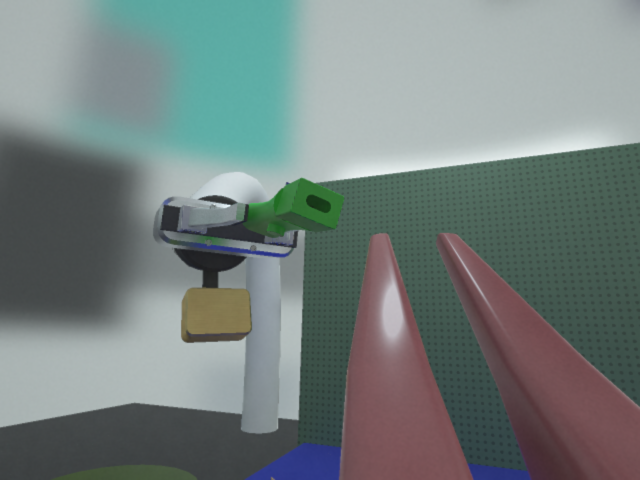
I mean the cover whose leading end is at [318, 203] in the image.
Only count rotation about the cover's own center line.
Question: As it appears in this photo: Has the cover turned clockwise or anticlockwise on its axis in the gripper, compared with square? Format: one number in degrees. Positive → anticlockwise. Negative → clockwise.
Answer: -11.5

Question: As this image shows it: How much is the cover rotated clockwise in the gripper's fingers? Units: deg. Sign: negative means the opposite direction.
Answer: 11.5

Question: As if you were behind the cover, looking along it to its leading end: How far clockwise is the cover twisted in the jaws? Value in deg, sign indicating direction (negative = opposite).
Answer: -11.5
